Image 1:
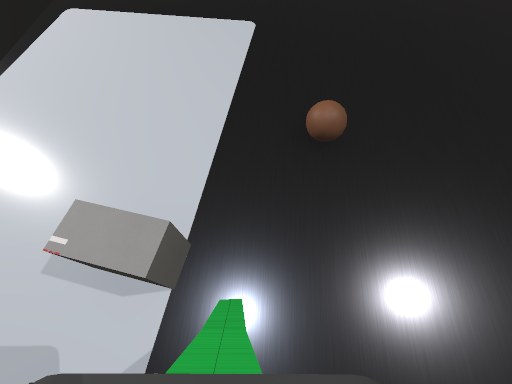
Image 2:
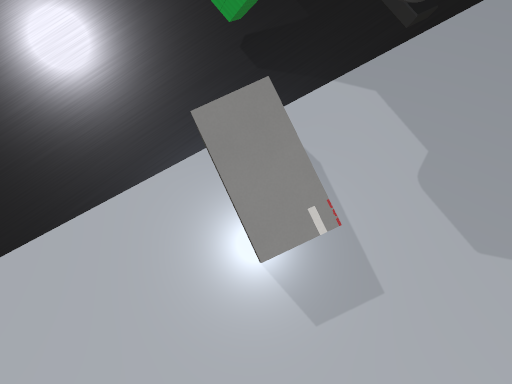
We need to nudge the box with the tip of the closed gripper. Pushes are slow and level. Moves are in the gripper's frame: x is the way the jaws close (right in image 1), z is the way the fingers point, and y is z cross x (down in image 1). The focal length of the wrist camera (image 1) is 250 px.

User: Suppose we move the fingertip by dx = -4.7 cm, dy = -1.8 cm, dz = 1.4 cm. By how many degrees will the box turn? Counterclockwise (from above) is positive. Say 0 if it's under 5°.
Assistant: 0
